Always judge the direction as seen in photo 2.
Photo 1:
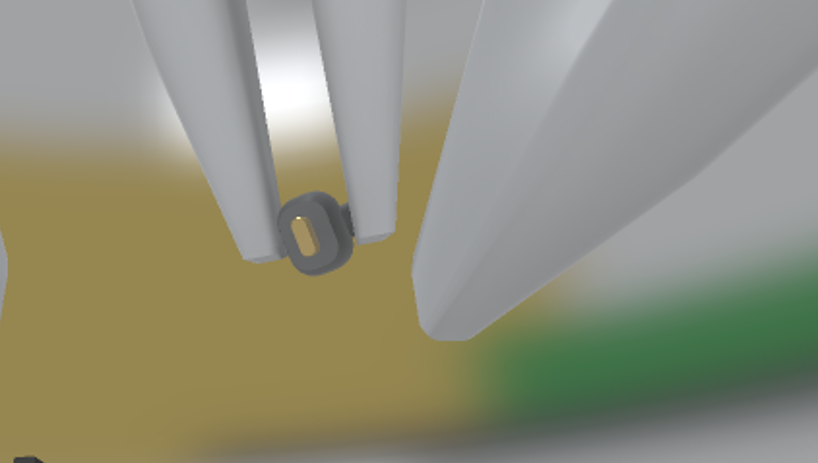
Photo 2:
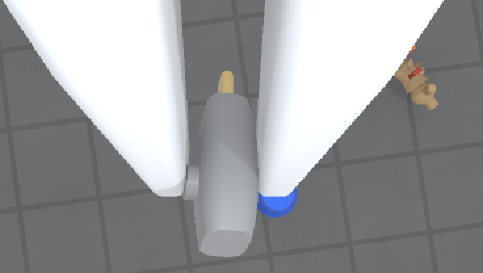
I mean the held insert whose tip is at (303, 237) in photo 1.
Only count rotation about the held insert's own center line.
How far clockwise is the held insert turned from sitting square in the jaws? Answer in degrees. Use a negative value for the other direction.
+11
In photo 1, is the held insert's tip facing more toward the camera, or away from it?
toward
